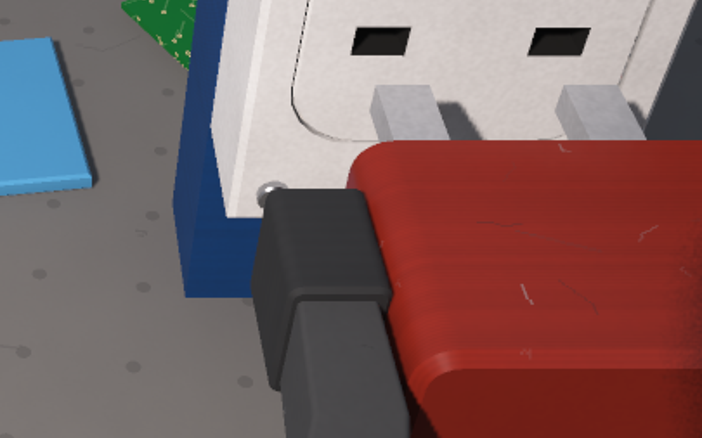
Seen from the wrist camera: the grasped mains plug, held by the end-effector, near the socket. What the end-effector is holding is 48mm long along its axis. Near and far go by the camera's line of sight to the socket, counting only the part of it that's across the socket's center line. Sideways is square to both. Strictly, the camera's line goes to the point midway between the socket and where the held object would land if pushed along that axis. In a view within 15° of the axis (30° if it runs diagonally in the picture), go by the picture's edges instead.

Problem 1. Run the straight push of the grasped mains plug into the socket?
Yes. It's lined up and straight, so guide it straight in.
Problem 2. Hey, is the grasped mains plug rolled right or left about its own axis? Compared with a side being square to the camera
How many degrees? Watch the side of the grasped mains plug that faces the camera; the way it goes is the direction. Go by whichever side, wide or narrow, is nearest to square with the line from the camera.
Right, 30 deg
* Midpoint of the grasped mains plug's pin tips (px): (491, 95)
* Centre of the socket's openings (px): (469, 41)
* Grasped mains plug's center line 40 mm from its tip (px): (600, 354)
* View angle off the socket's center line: 41 deg
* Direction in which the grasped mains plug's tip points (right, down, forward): [0.00, -0.67, 0.74]
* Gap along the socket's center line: 10.6 mm
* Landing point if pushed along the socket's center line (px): (469, 41)
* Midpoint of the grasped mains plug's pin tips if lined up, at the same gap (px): (492, 95)
